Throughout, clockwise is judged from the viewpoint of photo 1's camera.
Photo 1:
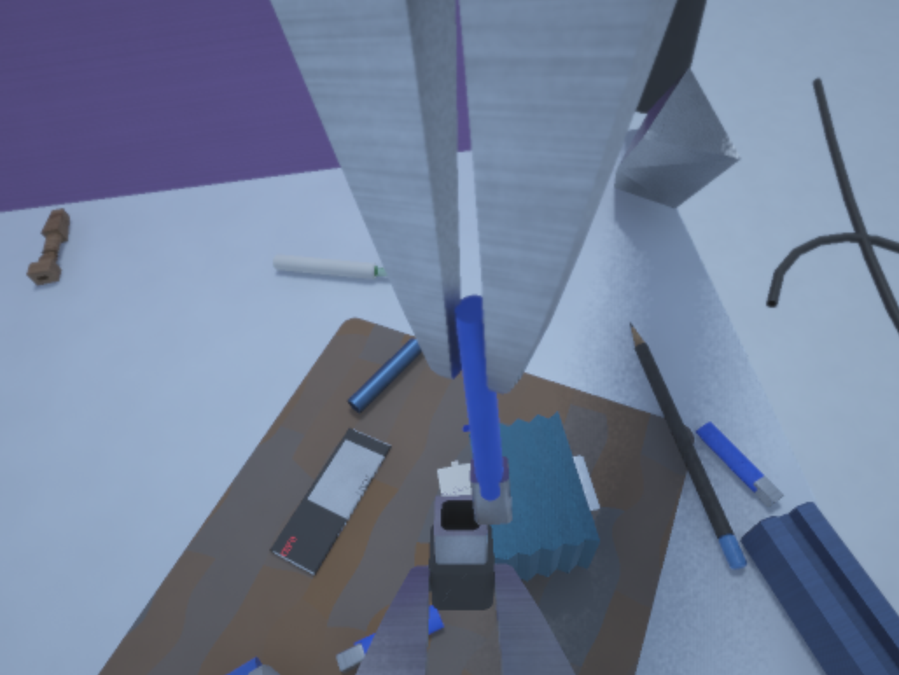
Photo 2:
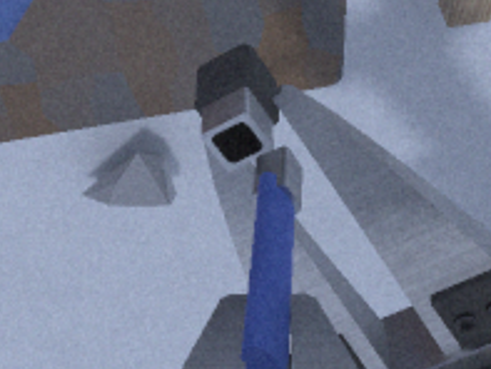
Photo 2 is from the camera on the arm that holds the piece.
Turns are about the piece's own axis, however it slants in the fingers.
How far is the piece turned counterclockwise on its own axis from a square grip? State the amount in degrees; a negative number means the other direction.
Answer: 28
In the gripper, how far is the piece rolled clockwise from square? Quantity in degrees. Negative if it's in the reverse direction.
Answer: -28
